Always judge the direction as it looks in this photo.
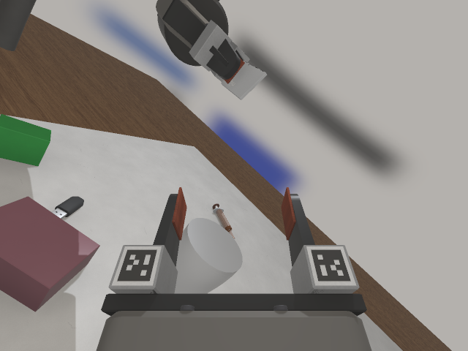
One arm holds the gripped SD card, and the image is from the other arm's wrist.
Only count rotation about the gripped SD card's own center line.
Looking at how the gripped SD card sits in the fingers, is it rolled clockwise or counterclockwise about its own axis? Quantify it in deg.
clockwise, 12 degrees
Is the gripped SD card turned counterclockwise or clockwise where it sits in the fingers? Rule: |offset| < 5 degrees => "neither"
clockwise
